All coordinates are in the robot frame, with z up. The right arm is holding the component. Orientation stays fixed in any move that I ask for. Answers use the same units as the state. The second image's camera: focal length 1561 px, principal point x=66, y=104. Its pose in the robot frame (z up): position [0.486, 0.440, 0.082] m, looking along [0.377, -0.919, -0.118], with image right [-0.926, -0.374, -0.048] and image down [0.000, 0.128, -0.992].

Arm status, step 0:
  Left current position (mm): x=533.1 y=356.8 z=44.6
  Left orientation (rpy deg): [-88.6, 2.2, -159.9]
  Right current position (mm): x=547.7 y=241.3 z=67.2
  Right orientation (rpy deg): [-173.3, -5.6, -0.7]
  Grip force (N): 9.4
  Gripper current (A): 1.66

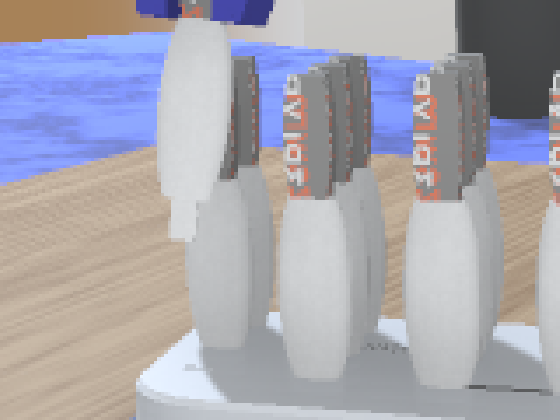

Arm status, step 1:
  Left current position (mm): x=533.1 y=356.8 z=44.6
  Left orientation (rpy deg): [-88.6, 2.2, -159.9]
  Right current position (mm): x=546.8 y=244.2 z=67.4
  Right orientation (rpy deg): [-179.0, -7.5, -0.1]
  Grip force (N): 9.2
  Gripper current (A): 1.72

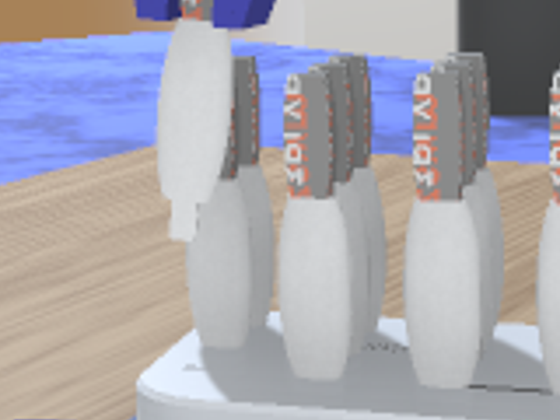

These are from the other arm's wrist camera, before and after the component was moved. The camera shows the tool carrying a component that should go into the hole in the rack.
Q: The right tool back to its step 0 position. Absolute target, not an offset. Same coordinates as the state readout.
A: x=547.7 y=241.3 z=67.2
